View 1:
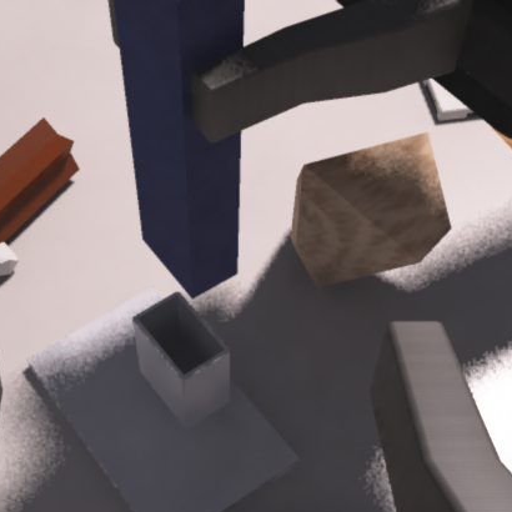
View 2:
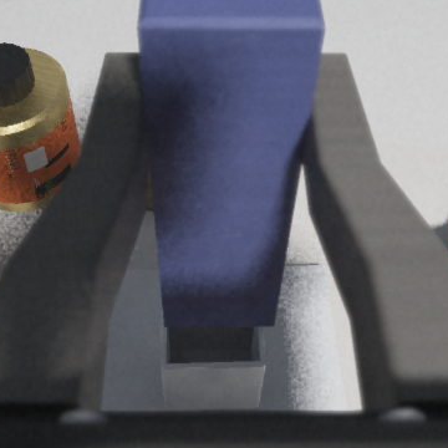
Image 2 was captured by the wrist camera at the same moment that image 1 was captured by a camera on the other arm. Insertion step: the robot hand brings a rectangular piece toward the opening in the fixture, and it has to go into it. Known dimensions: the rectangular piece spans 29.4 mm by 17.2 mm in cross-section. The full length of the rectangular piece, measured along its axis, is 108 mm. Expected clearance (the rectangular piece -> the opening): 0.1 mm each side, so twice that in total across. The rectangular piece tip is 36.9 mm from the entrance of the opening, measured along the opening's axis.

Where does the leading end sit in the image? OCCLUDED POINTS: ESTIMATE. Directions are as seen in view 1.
[189, 258]
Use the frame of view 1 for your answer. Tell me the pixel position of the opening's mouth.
[180, 333]
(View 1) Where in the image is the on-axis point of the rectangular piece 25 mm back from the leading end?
[186, 206]
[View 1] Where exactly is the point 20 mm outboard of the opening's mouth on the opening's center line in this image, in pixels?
[177, 300]
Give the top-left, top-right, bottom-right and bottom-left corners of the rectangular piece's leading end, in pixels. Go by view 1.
[147, 242], [185, 222], [232, 275], [193, 297]
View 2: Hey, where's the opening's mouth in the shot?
[212, 335]
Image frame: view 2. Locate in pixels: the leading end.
[218, 298]
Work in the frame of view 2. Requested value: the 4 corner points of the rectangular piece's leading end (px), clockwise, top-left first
[170, 274], [265, 274], [269, 324], [168, 324]
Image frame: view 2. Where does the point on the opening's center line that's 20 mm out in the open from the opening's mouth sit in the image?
[213, 306]
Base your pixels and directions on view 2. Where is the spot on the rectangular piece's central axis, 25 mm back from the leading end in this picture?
[220, 251]
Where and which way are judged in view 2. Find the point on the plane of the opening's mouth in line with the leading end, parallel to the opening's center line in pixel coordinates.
[216, 354]
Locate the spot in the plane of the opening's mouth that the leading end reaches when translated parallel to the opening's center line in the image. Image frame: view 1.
[192, 323]
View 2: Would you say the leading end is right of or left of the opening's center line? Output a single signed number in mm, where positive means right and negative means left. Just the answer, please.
1.5
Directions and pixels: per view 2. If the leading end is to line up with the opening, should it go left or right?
left
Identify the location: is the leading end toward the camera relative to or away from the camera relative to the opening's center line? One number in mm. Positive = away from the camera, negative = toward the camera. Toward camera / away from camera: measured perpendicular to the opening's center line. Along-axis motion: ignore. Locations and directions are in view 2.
-6.0
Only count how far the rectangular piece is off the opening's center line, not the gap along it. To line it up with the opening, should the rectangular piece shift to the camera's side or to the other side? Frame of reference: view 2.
the other side
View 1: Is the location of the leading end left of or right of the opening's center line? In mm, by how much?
4.6 mm right
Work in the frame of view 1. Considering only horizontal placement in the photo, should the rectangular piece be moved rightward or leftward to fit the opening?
It should be moved leftward.
